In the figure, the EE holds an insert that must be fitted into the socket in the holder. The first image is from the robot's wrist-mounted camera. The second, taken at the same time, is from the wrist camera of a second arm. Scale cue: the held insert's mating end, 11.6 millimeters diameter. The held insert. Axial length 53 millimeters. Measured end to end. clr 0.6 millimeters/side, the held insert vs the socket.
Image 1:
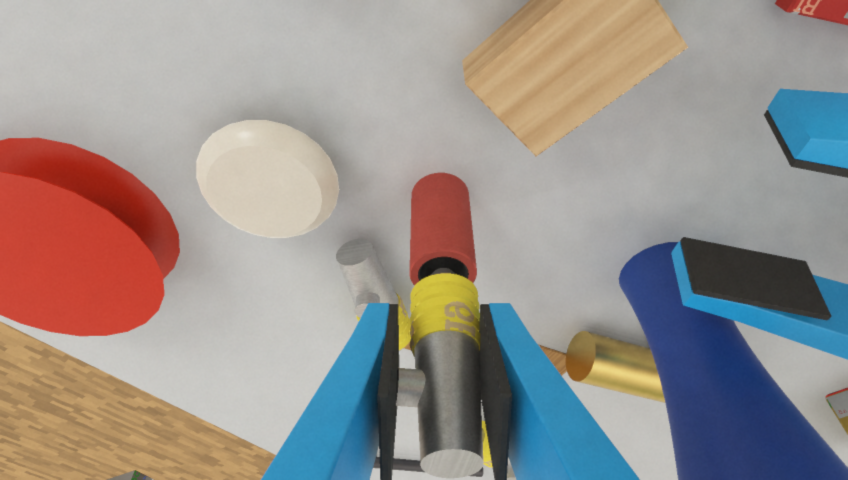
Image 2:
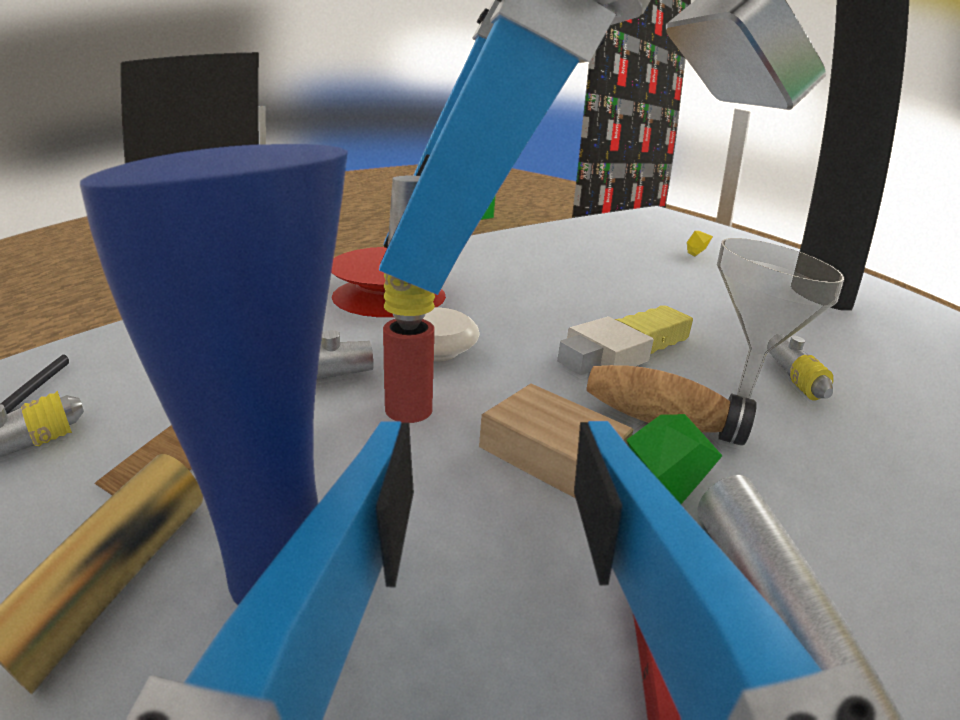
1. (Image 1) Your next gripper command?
It's lined up and straight, so push it straight in.
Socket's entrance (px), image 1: (443, 274)
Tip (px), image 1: (443, 275)
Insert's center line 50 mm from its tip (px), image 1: (451, 450)
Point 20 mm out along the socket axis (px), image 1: (445, 333)
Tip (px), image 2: (409, 326)
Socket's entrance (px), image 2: (408, 326)
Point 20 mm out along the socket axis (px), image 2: (409, 273)
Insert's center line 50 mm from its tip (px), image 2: (411, 187)
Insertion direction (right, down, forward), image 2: [-0.07, 0.88, 0.47]
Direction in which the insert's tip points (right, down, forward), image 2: [-0.07, 0.88, 0.47]
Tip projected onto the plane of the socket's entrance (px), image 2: (409, 326)
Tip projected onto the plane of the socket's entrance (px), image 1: (443, 274)
